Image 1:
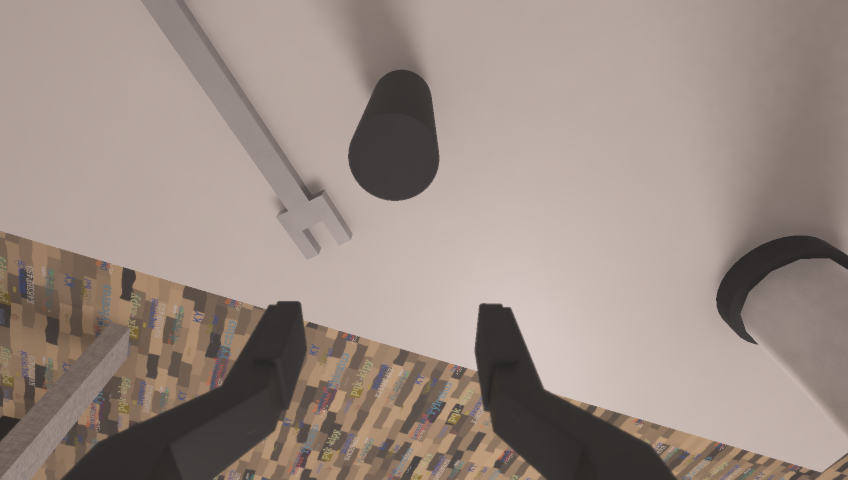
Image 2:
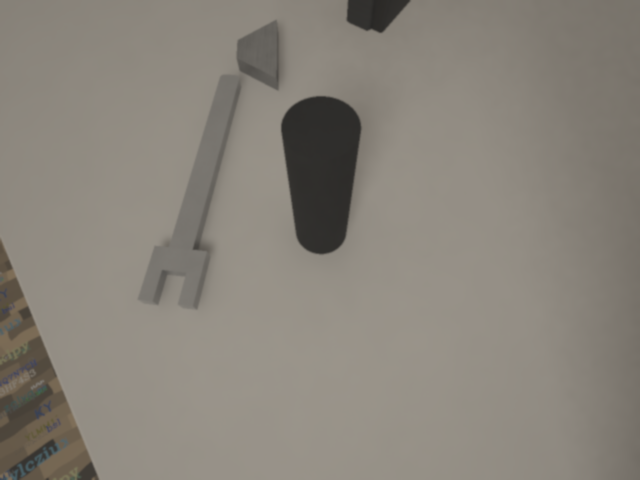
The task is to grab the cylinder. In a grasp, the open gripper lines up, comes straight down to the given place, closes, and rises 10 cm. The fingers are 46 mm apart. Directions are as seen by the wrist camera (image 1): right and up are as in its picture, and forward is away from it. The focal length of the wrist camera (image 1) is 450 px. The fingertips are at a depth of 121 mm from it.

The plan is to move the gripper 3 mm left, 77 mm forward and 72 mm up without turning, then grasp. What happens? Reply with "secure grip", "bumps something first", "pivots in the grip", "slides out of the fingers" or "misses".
secure grip

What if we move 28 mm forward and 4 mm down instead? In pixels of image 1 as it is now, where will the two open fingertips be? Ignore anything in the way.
[327, 323] and [466, 324]

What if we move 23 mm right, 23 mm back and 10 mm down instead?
[381, 393] and [592, 395]

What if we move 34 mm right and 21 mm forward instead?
[431, 313] and [576, 314]

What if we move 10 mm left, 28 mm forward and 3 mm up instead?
[296, 300] and [436, 302]
